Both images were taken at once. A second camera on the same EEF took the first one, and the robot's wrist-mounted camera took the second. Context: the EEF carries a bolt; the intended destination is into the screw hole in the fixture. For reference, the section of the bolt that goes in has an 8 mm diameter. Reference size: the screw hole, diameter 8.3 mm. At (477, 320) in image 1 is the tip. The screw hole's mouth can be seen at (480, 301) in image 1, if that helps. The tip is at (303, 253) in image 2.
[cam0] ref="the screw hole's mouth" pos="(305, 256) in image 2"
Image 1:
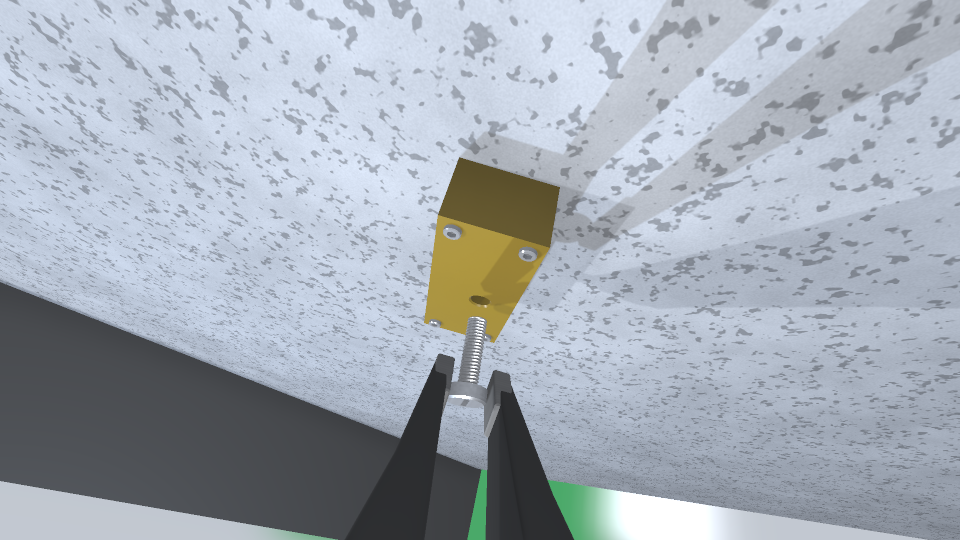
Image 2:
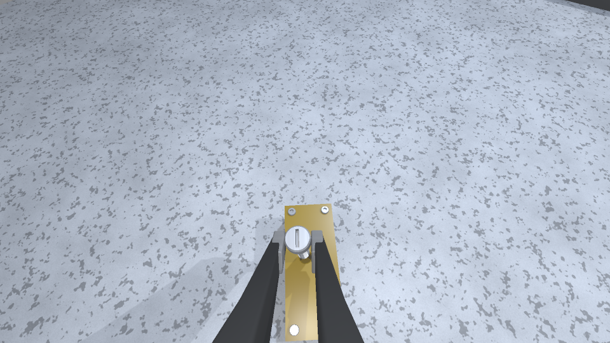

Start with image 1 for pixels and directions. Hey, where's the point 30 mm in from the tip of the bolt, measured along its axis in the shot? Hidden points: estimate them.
(466, 395)
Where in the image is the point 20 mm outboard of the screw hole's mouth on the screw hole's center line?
(468, 346)
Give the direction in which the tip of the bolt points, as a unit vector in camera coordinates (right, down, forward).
[0.14, -0.85, 0.51]
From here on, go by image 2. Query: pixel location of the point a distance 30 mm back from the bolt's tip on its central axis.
(297, 239)
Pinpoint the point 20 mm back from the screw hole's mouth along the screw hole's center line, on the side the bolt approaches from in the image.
(304, 249)
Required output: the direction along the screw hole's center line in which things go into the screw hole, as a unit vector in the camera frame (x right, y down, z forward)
[0.02, 0.53, 0.85]
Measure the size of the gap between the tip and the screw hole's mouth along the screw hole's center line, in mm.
8.1 mm
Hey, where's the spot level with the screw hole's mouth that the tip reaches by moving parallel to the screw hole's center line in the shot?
(303, 256)
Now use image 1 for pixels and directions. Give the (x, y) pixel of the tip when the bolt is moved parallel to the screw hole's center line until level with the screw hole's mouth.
(482, 302)
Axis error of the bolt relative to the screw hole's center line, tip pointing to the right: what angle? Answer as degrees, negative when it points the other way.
-5
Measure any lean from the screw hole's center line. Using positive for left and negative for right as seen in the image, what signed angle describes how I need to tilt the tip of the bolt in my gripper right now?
-5°
